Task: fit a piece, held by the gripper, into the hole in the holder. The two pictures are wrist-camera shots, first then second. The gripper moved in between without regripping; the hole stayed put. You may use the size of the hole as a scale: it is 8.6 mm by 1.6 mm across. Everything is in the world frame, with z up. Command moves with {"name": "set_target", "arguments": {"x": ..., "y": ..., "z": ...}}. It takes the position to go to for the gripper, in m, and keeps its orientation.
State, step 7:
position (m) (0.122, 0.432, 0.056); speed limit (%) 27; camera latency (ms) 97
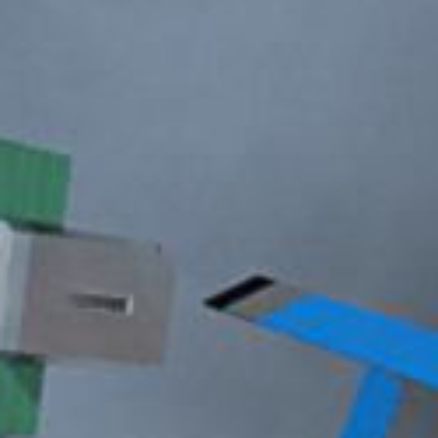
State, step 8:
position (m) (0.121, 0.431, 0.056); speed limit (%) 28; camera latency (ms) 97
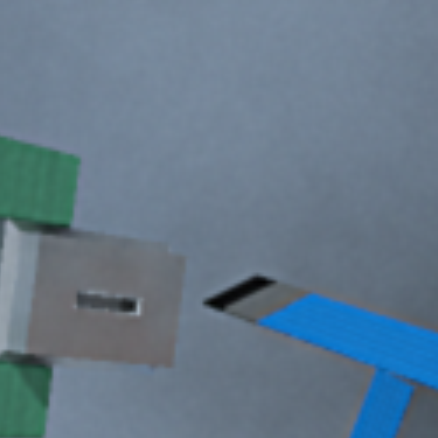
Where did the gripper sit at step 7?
(0.122, 0.432, 0.056)
